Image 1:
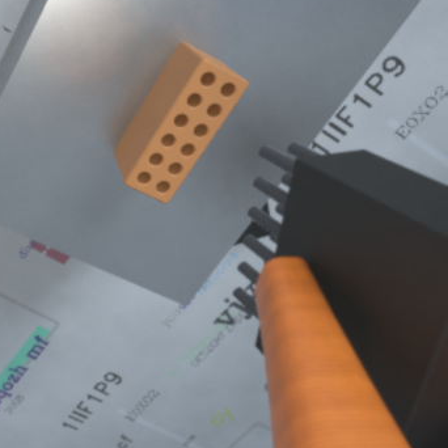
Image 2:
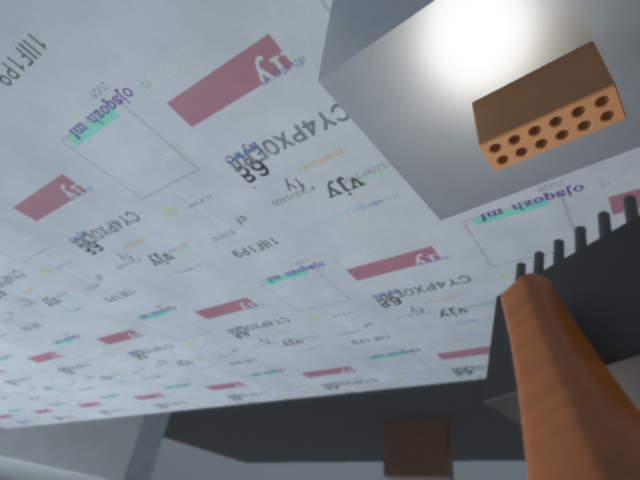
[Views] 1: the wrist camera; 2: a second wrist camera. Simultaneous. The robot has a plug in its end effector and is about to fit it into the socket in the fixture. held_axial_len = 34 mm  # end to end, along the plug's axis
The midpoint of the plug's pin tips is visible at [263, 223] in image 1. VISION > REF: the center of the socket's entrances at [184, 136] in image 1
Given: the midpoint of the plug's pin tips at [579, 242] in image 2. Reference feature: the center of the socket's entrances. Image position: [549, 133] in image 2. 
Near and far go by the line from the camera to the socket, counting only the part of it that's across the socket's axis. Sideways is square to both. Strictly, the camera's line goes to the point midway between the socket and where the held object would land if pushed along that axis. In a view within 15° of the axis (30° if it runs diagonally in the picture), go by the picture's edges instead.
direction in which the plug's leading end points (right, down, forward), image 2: [0.36, -0.68, 0.64]
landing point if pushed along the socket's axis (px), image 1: [200, 141]
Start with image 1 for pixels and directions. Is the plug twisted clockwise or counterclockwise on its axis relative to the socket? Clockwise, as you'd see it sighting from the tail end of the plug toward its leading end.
counterclockwise
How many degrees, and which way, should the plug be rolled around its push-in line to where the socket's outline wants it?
27° clockwise.
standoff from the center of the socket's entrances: 37.1 mm
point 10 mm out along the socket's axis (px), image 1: [196, 153]
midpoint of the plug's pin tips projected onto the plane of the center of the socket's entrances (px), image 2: [542, 124]
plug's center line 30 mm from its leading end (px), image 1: [433, 345]
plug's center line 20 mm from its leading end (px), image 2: [582, 323]
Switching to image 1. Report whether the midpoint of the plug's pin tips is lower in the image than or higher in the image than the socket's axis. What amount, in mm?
lower, 1.3 mm
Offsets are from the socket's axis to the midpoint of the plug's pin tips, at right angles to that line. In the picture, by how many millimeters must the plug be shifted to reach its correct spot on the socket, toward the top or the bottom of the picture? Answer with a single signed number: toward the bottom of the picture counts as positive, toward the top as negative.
-1.3 mm
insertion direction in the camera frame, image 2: [0.10, -0.80, 0.59]
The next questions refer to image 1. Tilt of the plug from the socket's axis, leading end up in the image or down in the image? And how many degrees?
0 degrees
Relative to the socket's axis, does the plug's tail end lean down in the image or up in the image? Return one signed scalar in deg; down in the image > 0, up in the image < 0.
0
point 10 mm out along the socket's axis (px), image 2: [557, 160]
